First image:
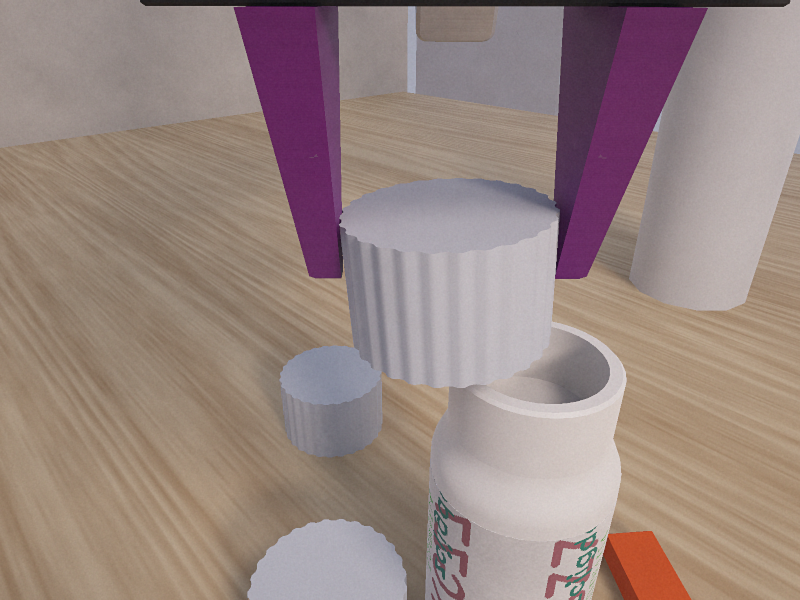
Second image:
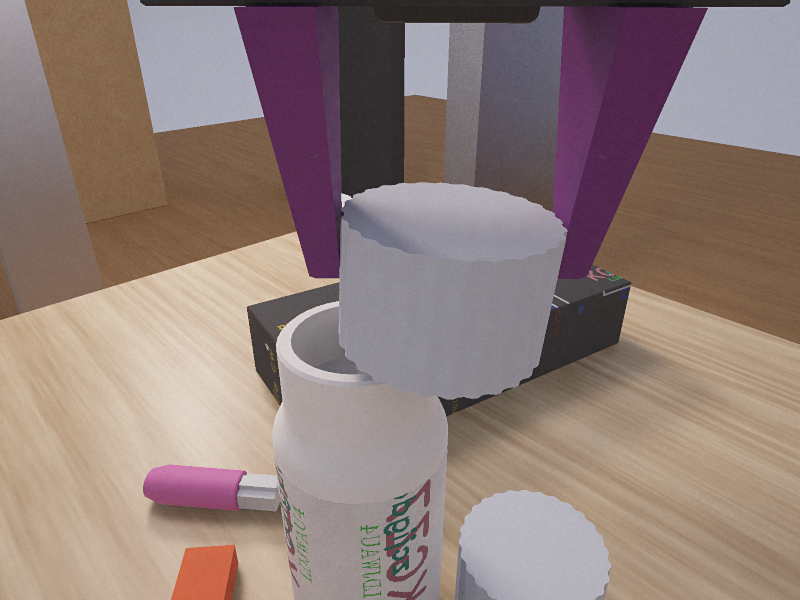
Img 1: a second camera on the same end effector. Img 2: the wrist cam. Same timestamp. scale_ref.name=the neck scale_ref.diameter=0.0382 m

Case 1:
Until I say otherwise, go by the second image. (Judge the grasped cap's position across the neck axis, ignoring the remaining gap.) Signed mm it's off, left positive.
-19 mm

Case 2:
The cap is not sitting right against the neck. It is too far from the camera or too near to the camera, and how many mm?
Too near to the camera, by 7 mm.

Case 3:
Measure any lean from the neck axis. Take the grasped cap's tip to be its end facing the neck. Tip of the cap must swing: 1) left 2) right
2

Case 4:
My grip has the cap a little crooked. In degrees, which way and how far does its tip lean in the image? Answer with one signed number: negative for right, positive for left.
4°
